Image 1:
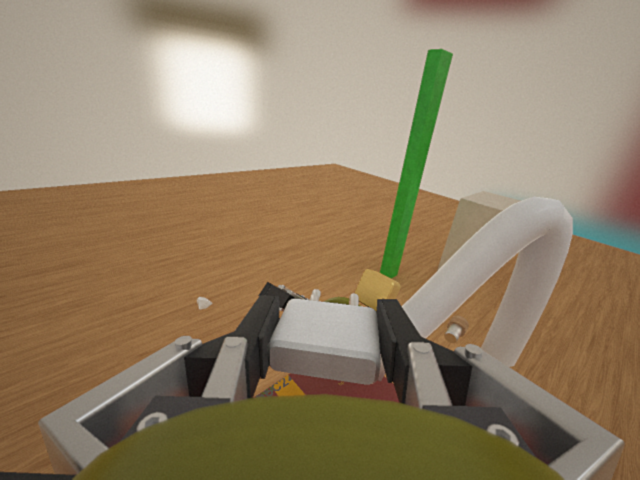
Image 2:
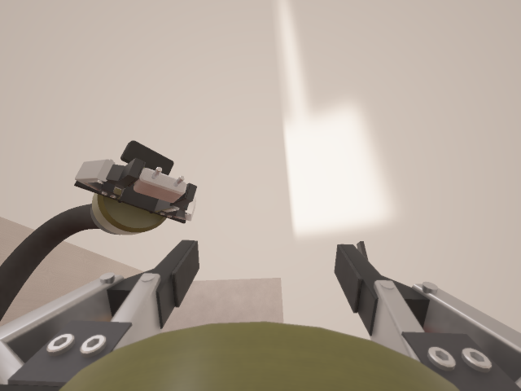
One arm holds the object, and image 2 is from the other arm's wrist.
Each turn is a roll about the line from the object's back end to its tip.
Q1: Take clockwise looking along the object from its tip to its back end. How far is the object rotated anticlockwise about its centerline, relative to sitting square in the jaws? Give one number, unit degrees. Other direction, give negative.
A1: 2
